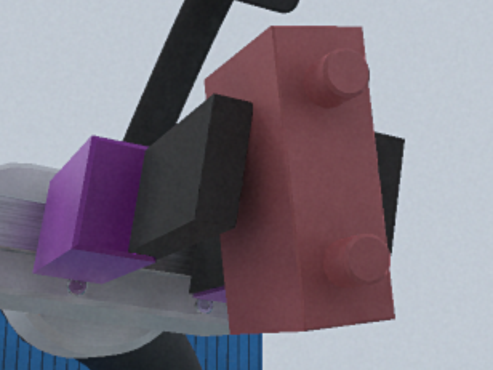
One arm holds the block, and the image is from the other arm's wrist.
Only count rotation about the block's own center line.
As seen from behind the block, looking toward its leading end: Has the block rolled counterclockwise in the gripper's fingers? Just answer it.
no

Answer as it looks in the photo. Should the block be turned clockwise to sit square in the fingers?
yes

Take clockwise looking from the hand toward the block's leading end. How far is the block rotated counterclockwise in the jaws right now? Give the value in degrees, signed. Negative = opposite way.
-15

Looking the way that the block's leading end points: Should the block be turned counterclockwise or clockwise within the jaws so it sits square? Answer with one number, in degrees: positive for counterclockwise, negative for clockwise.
+15
